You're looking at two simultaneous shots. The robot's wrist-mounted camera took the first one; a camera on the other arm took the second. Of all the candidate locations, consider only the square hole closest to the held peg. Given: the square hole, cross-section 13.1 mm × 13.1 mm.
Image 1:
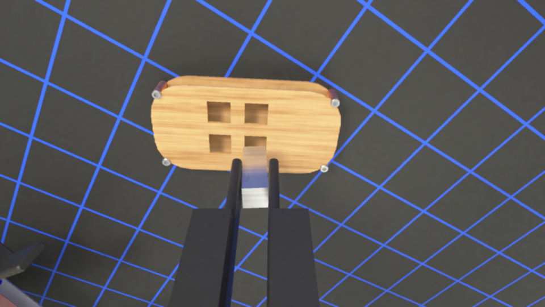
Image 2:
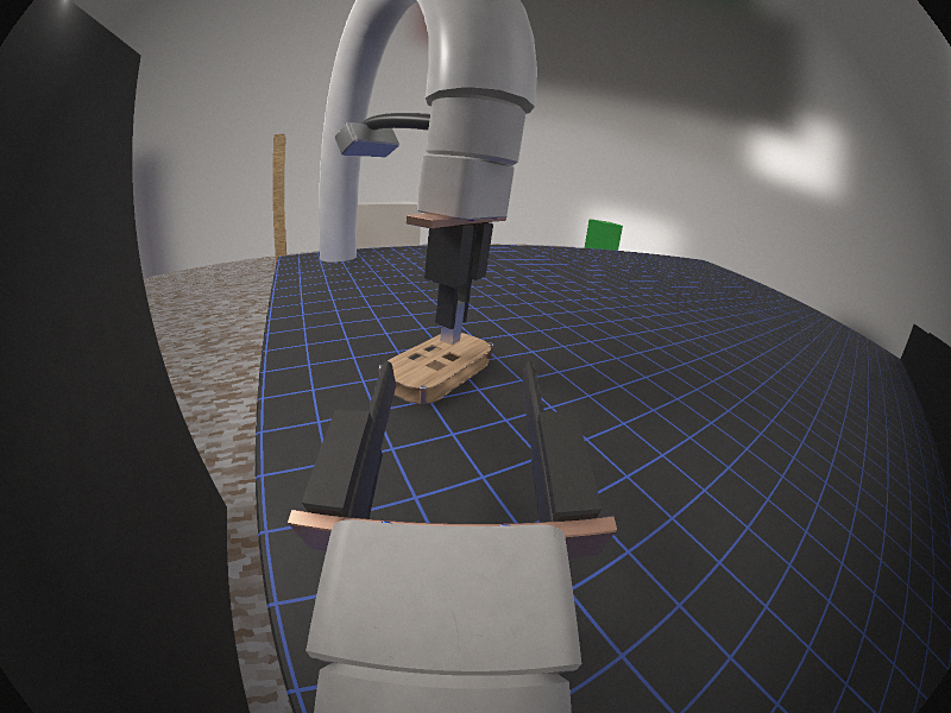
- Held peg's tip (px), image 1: [254, 155]
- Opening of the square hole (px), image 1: [255, 145]
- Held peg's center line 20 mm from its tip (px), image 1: [255, 178]
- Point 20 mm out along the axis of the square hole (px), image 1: [253, 165]
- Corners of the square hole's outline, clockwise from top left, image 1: [244, 135], [266, 136], [265, 155], [244, 154]
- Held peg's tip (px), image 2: [450, 340]
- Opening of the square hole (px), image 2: [451, 356]
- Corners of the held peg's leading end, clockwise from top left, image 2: [439, 340], [448, 336], [460, 341], [452, 345]
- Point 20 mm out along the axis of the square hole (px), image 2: [452, 335]
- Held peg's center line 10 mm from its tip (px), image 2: [451, 330]
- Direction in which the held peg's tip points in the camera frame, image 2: [-0.14, 0.89, 0.44]
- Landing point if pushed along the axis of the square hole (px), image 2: [449, 355]
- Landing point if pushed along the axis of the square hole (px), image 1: [255, 142]

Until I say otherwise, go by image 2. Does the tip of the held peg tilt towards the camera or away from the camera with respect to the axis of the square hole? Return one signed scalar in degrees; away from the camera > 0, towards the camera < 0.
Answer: -2

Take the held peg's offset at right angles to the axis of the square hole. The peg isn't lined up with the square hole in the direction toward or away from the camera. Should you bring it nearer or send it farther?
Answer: Nearer

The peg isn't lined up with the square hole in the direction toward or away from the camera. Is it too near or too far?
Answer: Too far

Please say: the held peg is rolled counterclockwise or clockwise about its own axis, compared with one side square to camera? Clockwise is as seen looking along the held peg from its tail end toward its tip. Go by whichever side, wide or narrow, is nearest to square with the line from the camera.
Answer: Clockwise
